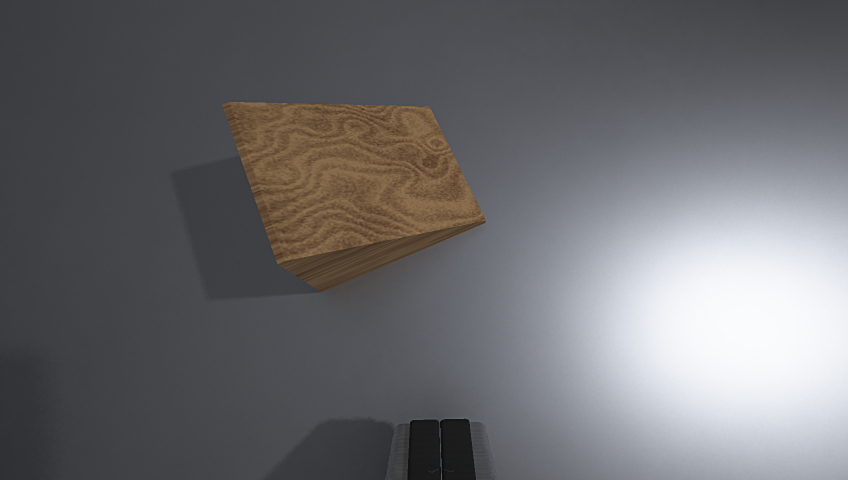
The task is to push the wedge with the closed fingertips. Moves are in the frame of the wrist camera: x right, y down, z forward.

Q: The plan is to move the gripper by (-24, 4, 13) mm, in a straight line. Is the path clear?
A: Yes.

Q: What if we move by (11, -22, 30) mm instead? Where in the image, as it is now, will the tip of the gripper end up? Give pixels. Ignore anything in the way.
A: (469, 333)

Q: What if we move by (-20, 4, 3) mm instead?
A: (360, 453)

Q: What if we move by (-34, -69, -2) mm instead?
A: (302, 169)

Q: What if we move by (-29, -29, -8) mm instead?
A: (316, 336)
